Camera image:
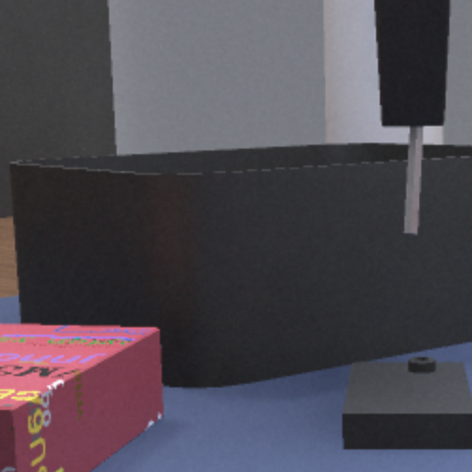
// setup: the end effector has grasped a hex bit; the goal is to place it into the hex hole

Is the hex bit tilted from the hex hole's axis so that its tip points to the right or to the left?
Left
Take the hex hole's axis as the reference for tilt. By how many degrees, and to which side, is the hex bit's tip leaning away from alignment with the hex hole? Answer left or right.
3.6 degrees, left
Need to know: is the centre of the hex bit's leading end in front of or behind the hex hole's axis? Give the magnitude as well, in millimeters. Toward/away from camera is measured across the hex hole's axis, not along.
Can't tell exactly from this view: somewhere between 9.0 mm in front and 1.0 mm behind. A closer look or another angle would help.
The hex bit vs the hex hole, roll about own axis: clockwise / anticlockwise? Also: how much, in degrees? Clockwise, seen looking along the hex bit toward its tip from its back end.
Hard to tell from this view: somewhere between 42.0° clockwise and 14.0° anticlockwise. A closer look or another angle would help.
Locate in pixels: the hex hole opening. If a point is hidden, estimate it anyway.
(421, 359)
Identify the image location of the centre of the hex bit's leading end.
(410, 234)
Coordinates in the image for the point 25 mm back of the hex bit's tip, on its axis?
(416, 137)
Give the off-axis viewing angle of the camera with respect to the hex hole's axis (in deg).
77.3°
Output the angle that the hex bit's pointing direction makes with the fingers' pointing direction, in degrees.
12.2°
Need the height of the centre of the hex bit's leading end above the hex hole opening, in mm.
33.1 mm
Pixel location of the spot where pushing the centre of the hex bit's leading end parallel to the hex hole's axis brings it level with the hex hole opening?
(411, 360)
